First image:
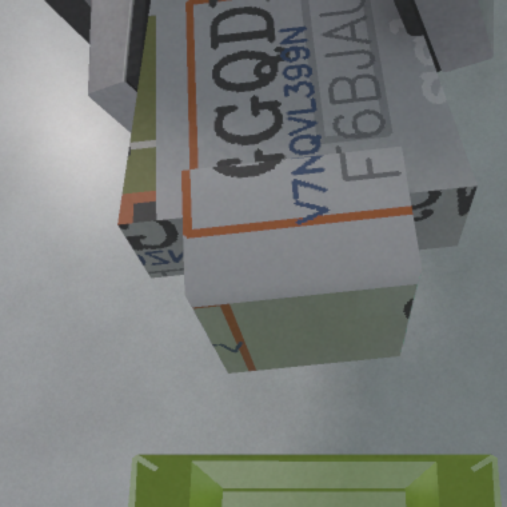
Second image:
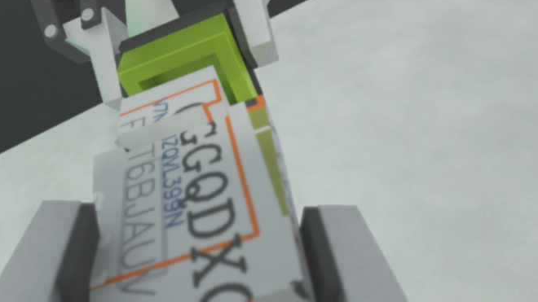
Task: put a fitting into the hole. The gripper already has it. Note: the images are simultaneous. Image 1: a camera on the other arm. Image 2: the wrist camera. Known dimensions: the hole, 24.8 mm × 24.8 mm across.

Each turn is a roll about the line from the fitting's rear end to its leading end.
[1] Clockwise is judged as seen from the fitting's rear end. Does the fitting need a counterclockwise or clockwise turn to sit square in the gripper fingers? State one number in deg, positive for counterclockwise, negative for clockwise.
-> -21.6
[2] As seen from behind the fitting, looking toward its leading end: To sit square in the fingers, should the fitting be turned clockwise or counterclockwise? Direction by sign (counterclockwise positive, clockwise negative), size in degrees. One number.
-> -21.6
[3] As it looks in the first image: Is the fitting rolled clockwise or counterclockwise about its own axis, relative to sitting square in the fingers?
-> Clockwise
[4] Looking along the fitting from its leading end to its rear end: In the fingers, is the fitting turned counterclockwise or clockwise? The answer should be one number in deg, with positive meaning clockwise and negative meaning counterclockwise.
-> 21.6
